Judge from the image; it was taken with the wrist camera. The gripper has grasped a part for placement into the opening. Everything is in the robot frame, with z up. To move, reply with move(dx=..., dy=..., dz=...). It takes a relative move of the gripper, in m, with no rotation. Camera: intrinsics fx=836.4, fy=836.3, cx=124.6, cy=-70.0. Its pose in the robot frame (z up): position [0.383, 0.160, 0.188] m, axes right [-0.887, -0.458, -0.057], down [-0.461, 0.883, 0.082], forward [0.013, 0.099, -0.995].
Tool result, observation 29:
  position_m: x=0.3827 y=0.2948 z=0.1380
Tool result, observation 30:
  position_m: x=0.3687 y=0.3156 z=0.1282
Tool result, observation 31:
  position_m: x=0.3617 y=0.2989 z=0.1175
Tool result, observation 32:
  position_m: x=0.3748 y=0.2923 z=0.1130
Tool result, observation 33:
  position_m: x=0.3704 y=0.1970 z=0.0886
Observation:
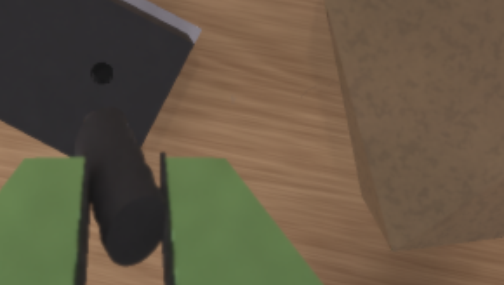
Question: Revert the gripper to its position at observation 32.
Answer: move(dx=0.0044, dy=0.0953, dz=0.0244)

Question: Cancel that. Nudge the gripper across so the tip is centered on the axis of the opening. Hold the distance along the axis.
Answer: move(dx=0.0011, dy=-0.0021, dz=-0.0002)
